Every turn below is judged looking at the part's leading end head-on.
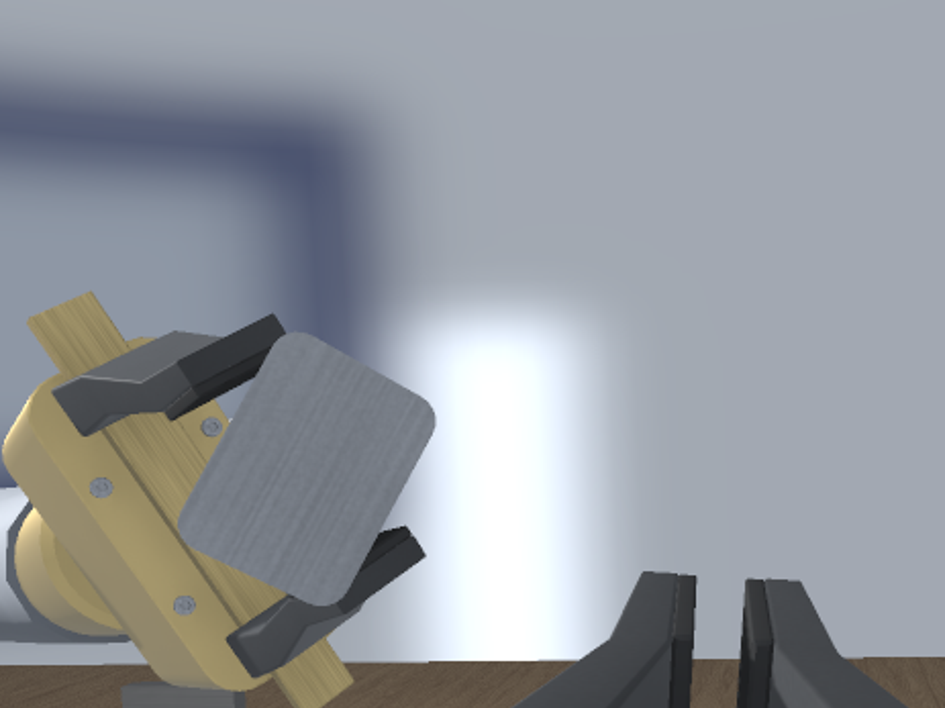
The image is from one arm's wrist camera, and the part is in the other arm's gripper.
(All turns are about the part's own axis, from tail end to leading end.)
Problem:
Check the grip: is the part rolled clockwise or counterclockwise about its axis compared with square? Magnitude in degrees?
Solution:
30° counterclockwise
